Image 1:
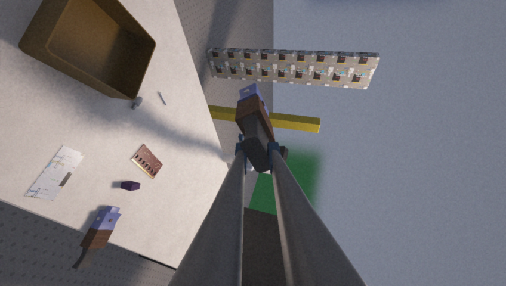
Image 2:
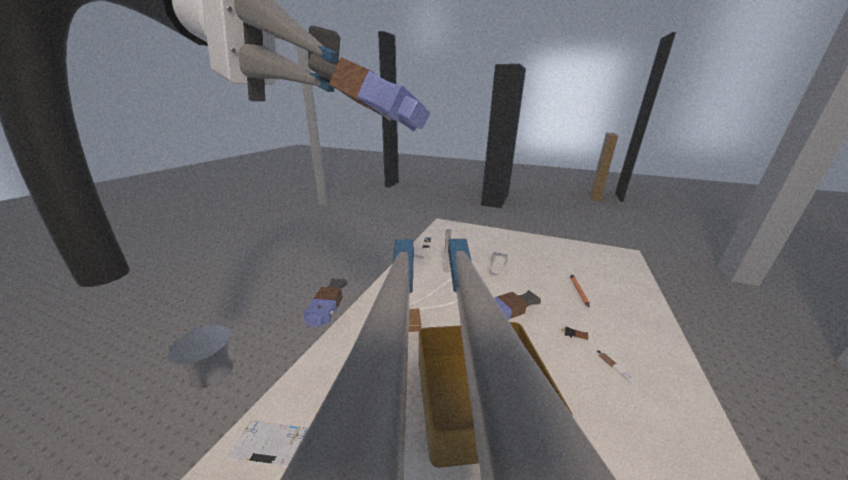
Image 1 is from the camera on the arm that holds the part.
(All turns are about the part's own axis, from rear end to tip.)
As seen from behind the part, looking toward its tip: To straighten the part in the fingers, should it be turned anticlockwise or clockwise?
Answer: Clockwise
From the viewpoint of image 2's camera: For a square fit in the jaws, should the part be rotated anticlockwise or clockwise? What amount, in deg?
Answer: 24.5° anticlockwise
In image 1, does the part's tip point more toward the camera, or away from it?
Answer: Away
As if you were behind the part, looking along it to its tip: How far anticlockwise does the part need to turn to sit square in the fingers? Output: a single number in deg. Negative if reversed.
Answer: -24.5
